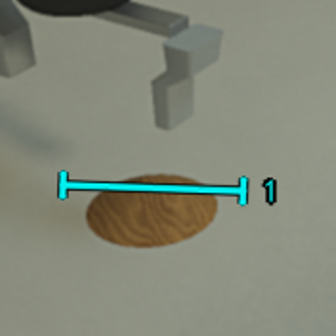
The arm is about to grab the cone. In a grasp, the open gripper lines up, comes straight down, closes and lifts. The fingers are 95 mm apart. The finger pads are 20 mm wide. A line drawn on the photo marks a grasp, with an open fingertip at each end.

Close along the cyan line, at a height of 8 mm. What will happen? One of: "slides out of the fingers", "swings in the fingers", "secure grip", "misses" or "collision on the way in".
slides out of the fingers
